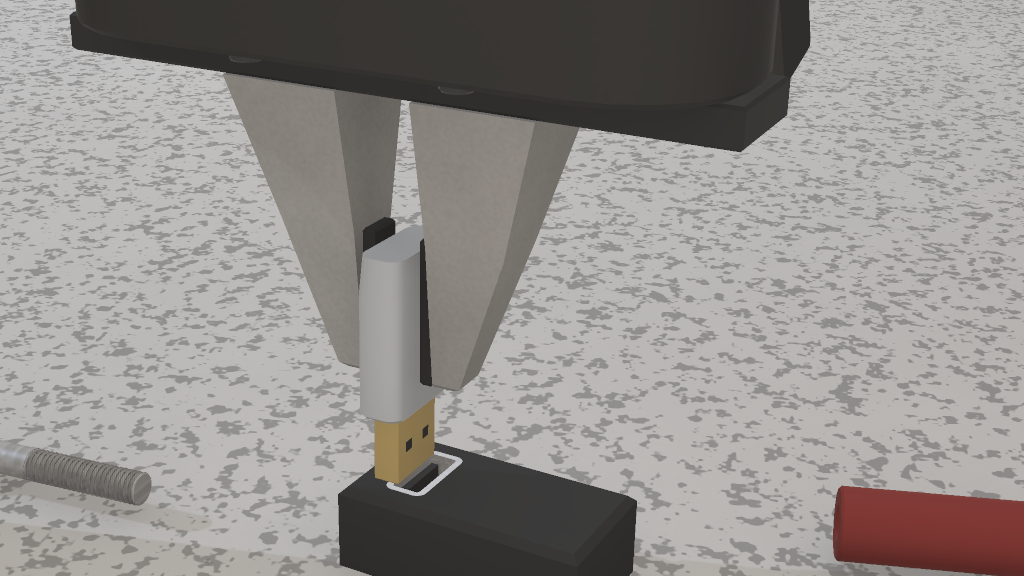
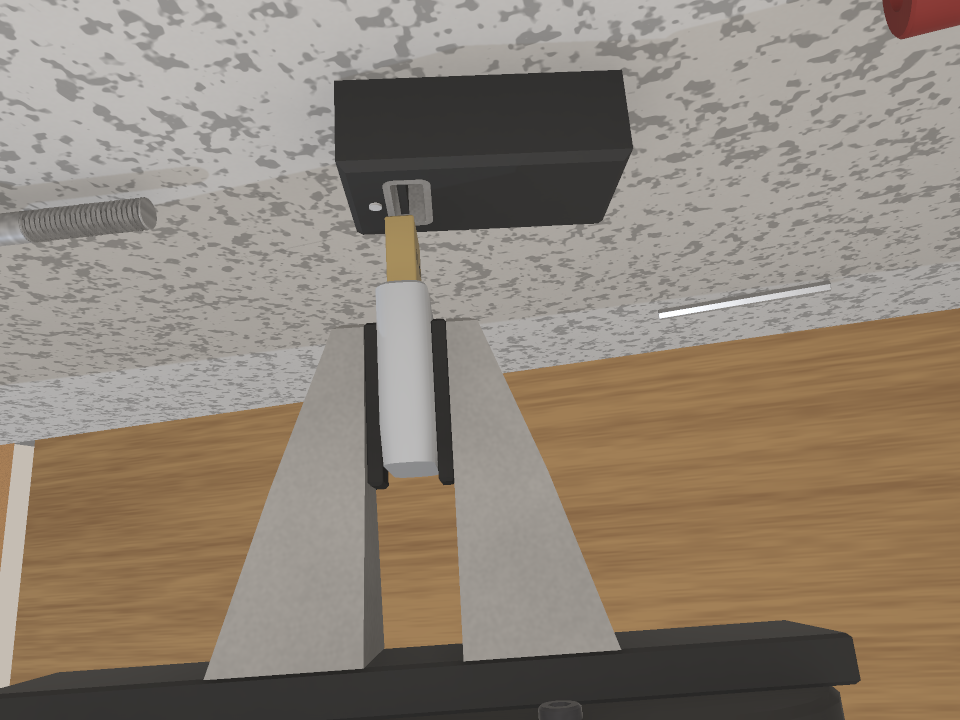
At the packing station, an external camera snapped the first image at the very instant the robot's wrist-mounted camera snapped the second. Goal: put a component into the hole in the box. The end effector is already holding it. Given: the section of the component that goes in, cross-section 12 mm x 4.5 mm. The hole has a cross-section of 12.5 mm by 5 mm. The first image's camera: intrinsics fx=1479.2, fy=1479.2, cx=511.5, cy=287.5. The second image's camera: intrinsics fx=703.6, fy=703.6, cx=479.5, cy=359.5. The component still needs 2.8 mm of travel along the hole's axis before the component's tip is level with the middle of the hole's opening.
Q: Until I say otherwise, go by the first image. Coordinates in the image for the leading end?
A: x=404, y=466
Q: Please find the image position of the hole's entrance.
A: x=425, y=472
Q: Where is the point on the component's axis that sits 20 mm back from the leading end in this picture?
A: x=405, y=354
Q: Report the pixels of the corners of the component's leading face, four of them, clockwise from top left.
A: x=373, y=478, x=411, y=447, x=434, y=454, x=398, y=485
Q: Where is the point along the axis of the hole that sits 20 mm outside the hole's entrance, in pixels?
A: x=425, y=363
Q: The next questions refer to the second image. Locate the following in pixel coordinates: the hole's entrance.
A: x=408, y=204
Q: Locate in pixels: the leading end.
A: x=402, y=232
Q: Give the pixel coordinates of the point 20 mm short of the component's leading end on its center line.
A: x=408, y=349
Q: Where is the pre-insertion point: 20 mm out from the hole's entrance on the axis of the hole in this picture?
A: x=414, y=323
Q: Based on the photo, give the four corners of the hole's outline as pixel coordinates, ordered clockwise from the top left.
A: x=389, y=184, x=422, y=183, x=426, y=221, x=396, y=223
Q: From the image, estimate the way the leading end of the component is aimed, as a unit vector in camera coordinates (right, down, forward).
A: [-0.07, -0.96, 0.28]
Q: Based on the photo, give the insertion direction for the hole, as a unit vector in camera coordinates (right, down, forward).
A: [-0.07, -0.96, 0.27]
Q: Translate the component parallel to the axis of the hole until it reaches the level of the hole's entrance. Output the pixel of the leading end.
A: x=402, y=216
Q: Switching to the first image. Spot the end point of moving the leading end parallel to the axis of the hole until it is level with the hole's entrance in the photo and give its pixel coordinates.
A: x=405, y=481
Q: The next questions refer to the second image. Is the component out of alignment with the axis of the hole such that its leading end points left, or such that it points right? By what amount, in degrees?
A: 0°
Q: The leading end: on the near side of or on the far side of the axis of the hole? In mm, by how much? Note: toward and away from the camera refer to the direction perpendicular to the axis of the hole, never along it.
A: 4.1 mm to the far side
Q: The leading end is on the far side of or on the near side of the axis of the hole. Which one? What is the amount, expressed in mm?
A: 4.1 mm to the far side
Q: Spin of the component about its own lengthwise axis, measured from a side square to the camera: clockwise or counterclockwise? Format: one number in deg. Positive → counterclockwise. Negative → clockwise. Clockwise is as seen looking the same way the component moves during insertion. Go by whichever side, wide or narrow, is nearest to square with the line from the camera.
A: 5
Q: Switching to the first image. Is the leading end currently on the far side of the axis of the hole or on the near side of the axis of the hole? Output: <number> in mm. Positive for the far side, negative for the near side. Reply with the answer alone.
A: -2.8
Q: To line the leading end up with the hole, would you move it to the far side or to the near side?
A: Far side
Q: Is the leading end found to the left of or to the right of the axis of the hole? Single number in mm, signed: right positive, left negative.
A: -3.3
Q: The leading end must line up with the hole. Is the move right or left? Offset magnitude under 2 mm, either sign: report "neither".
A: Right
